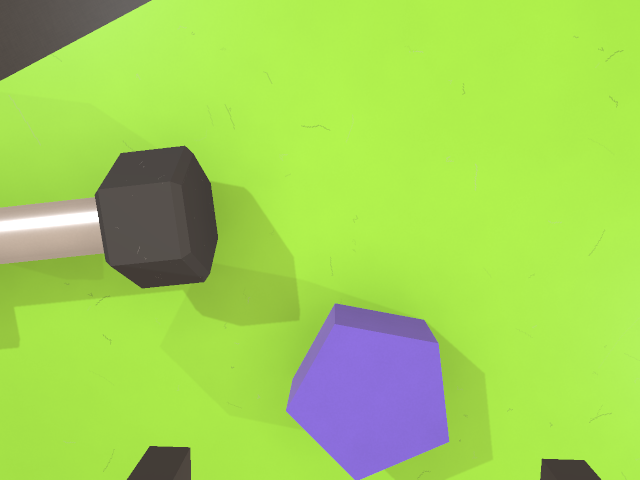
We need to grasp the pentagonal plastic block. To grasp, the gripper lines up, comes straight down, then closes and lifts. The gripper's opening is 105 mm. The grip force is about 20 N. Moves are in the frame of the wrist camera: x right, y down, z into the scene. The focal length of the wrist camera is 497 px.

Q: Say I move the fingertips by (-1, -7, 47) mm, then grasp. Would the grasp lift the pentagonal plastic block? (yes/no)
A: no
